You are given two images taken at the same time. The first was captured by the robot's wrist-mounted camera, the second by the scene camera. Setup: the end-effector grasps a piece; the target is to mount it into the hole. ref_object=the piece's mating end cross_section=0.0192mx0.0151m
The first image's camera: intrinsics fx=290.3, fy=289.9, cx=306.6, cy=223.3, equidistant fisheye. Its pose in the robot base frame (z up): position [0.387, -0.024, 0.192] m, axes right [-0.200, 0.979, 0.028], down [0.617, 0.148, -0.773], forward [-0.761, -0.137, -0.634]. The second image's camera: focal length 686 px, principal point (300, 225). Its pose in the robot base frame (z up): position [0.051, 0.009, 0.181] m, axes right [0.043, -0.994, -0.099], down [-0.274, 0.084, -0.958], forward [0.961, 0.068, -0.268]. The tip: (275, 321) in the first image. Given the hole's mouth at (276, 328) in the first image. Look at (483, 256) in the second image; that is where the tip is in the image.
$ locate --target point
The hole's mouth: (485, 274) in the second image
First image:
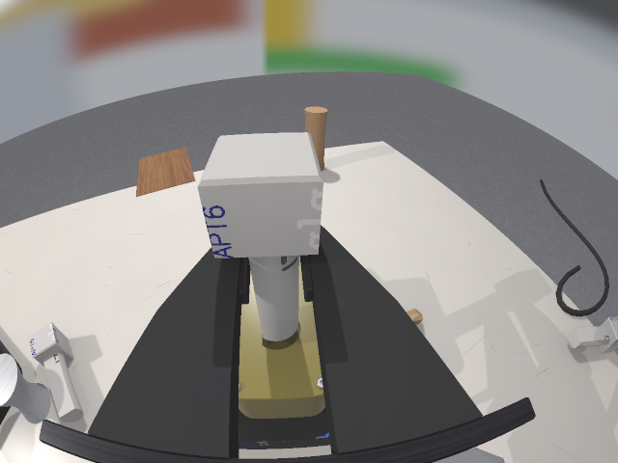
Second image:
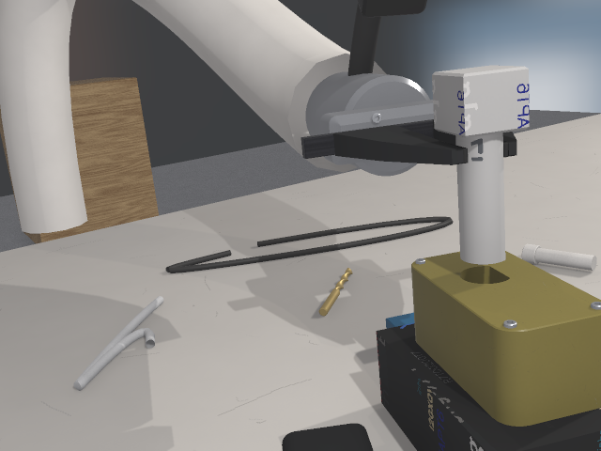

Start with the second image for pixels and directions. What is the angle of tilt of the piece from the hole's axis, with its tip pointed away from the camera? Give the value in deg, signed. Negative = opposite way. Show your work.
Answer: If it were straight, the piece would be seen about 71° from end-on
It's seen about 71° from end-on
Its rear end leans 71 - 71 = 0°
So: 0

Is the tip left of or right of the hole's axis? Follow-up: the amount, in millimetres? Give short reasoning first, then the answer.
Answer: Tip at (483, 256), hole at (485, 274)
Gap along the axis ≈ 7.7 mm
Pushed straight in, it lands at (484, 274)
Its miss has a component of 1.2 px left
Scale that way ≈ 2.46 px/mm
Offset = 1.2 / 2.46 = 0.5 mm
So: Left, 0.5 mm
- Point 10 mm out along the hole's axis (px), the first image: (275, 317)
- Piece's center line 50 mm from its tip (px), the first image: (267, 233)
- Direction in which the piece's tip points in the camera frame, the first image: [-0.03, 0.77, 0.64]
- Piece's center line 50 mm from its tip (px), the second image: (480, 137)
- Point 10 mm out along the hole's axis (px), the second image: (484, 252)
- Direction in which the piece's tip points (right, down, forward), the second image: [0.10, 0.96, 0.27]
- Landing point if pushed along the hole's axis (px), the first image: (276, 330)

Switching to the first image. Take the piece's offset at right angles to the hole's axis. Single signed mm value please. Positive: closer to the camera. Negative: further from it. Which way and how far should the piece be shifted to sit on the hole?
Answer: -0.9

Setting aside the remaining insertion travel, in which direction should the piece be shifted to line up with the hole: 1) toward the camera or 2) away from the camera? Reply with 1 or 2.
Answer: 2

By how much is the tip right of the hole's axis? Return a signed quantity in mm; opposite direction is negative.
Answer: 0.0
